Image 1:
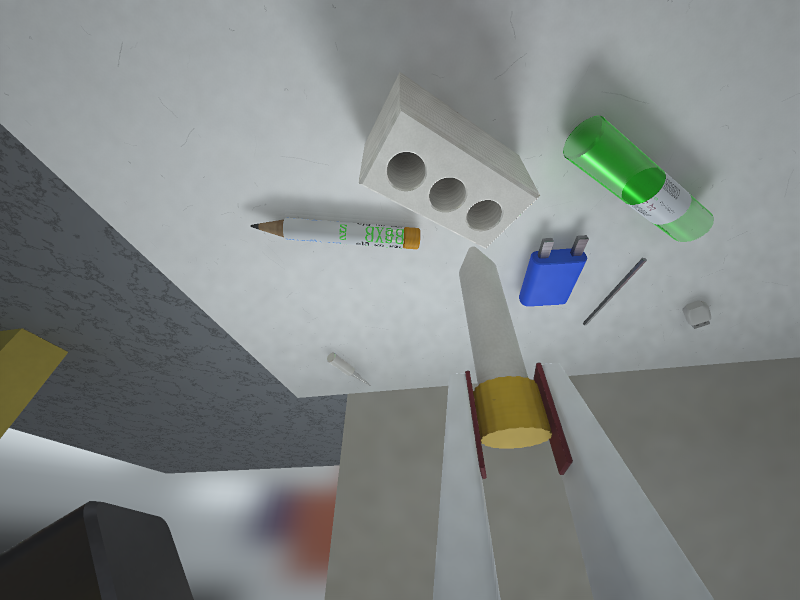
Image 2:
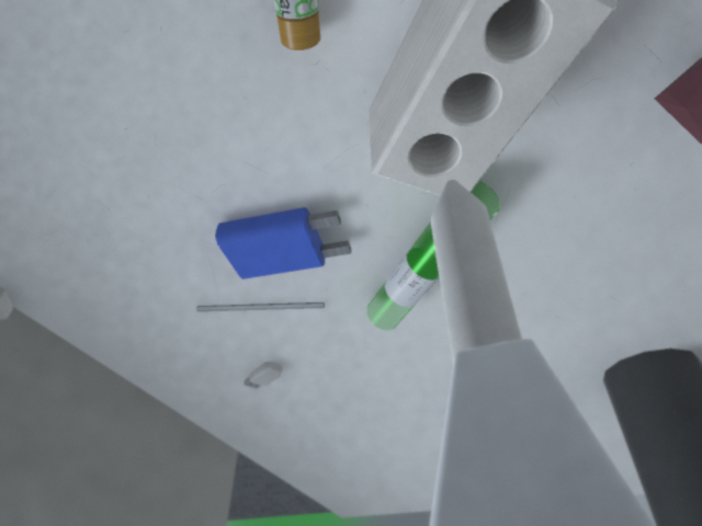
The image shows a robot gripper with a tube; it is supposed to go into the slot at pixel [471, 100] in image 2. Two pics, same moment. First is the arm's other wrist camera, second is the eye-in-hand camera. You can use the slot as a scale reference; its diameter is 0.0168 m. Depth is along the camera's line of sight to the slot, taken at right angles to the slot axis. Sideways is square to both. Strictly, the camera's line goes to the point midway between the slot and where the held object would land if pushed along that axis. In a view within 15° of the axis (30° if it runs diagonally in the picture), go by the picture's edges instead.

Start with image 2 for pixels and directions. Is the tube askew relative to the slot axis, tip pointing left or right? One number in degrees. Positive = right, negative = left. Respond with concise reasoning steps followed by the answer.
Tip at (451, 184)
50 mm back along its center line: (484, 338)
If it were straight, that would be at (484, 338)
The difference has a component of 0.0 px left
At about 4.82 px/mm, that's 0.0 / 4.82 = 0.0 mm
Its back end leans asin(0.0 / 50) = 0° that way
Answer: 0

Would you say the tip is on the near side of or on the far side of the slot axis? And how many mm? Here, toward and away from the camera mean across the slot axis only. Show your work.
Image 2: tip at (451, 184), slot at (471, 100)
Image 1: tip at (472, 249), slot at (447, 195)
Let g be the gap along the axis, d the offset away from image 2's camera, and s the offset to the right in image 2
s ≈ -11.2 mm
In image 2 it looks 19.6 mm out along the axis: 0.55 g + 0.83 d + 0.06 s = 19.6
In image 1 it looks 6.3 mm across the axis (right is positive): 1.0 d + 0.03 s = 6.3
Solving: g = 26.8 mm, d = 6.6 mm
Answer: 6.6 mm to the far side

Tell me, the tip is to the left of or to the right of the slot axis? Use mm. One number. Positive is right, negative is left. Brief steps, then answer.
Tip at (451, 184), slot at (471, 100)
Gap along the axis ≈ 26.8 mm
Pushed straight in, it lands at (440, 129)
Its miss has a component of 37.7 px left
Scale that way ≈ 3.36 px/mm
Offset = 37.7 / 3.36 = 11.2 mm
Answer: -11.2
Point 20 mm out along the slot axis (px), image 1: (452, 221)
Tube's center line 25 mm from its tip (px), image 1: (482, 293)
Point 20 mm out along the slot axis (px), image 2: (483, 139)
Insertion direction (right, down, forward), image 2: [0.00, -0.76, 0.65]
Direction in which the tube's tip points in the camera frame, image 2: [0.00, -0.76, 0.65]
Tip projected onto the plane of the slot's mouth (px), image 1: (464, 212)
